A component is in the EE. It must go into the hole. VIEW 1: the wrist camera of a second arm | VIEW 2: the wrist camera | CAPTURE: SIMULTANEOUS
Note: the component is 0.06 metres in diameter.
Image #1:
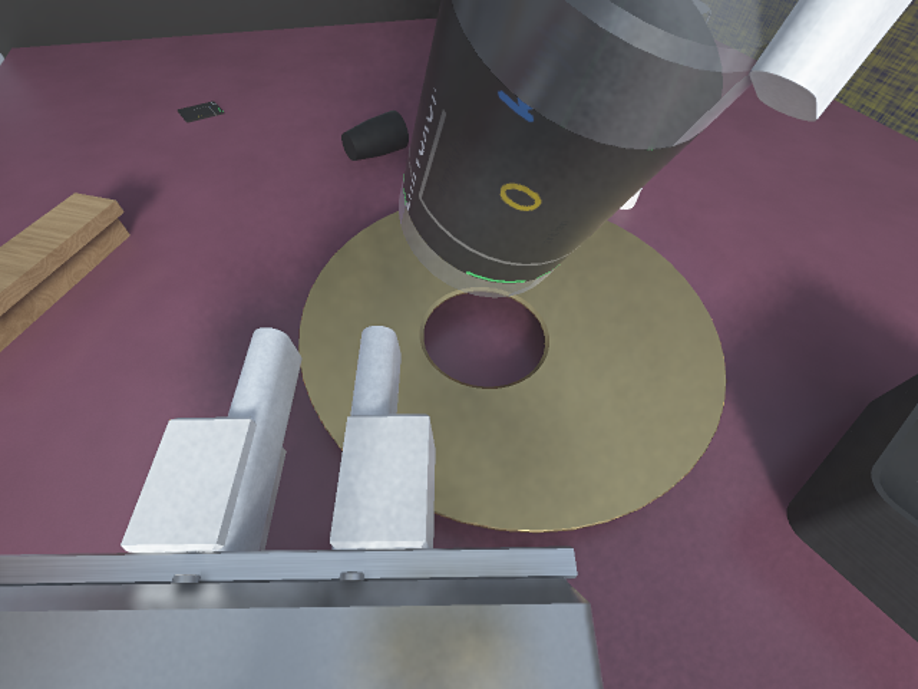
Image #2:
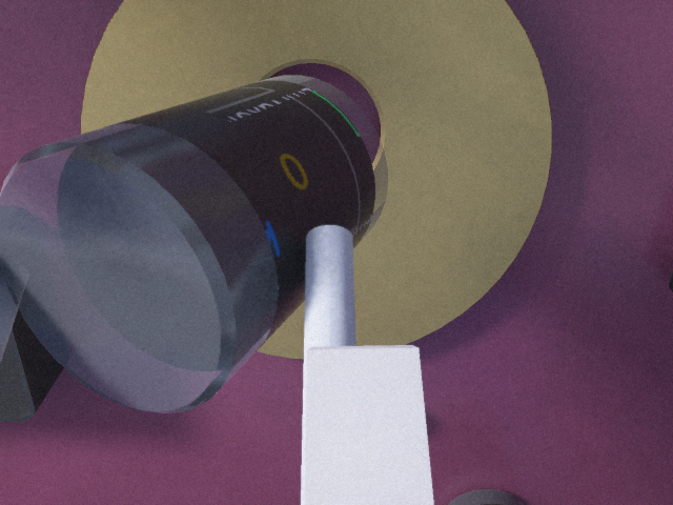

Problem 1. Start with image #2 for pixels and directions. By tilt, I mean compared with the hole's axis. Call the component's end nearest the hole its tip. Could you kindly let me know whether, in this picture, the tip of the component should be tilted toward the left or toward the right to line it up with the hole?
The tip should be tilted toward the left.
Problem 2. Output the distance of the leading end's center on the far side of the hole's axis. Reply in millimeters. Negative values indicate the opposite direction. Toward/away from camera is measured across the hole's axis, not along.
-9.8
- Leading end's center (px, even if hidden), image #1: [482, 221]
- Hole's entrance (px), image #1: [484, 333]
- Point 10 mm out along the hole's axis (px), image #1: [486, 320]
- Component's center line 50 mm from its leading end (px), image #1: [546, 108]
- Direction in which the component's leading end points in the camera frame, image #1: [-0.26, 0.28, 0.92]
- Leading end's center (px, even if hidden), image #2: [303, 168]
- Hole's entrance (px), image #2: [312, 134]
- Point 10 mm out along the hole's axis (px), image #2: [311, 141]
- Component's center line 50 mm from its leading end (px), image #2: [215, 223]
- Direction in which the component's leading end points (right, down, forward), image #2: [0.40, -0.40, 0.82]
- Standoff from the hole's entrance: 71.6 mm
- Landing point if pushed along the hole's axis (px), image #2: [311, 112]
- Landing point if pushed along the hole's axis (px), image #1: [470, 343]
